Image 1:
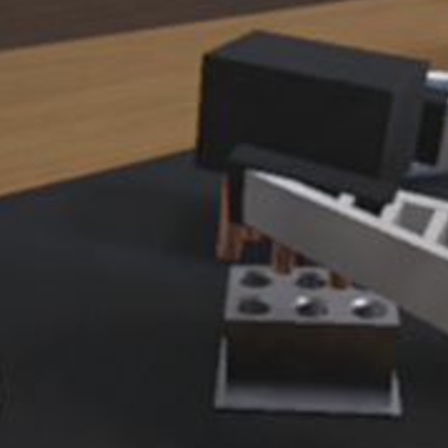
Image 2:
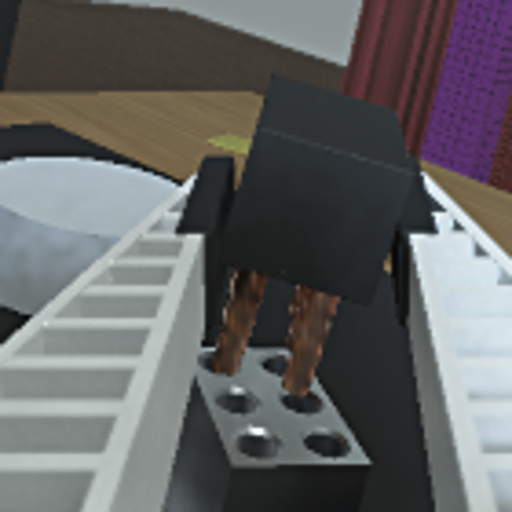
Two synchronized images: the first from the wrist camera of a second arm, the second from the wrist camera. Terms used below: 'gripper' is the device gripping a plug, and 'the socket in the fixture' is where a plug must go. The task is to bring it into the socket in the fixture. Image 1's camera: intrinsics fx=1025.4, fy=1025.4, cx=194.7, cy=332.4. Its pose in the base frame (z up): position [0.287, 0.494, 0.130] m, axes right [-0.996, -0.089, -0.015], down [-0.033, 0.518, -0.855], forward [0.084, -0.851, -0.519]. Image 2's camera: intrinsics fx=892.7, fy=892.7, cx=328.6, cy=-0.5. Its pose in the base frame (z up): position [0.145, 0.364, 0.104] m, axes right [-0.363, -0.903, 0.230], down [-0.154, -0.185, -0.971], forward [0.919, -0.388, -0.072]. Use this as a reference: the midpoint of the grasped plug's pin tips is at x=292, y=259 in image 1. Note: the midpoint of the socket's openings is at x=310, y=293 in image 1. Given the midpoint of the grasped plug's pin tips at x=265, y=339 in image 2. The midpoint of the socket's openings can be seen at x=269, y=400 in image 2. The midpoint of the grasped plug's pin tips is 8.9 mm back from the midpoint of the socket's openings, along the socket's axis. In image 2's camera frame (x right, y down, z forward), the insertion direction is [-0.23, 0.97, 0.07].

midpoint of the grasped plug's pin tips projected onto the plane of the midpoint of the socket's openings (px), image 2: x=254, y=386
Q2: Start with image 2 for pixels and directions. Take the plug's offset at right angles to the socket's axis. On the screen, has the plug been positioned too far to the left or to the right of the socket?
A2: It has been positioned too far to the left.
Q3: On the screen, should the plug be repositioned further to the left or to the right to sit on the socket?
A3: It should be repositioned further to the right.
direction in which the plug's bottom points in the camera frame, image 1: [-0.07, 0.87, 0.49]
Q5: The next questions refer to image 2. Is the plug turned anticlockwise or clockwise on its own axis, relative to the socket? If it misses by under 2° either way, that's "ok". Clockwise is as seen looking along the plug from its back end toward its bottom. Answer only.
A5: clockwise
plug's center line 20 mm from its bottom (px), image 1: x=304, y=168
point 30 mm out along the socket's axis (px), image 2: x=308, y=236
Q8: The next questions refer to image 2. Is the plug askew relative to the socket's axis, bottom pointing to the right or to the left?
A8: left
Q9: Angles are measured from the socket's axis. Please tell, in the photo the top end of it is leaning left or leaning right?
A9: right
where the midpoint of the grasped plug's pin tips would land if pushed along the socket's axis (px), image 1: x=291, y=296
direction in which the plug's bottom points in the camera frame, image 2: [-0.29, 0.95, 0.13]
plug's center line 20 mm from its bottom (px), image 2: x=297, y=236
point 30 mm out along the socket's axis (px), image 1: x=317, y=162
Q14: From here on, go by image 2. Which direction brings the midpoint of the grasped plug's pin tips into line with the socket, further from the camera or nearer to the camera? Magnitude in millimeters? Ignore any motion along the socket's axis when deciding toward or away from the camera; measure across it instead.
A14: 3 mm nearer
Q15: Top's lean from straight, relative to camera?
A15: 3° toward the camera.
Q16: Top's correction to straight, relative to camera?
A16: 3° away from the camera.
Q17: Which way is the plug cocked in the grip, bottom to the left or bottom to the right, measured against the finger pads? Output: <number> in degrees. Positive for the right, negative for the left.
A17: -17
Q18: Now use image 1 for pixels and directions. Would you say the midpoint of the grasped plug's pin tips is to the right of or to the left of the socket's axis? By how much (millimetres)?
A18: 4 mm left
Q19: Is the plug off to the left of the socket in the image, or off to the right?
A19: It's off to the left.
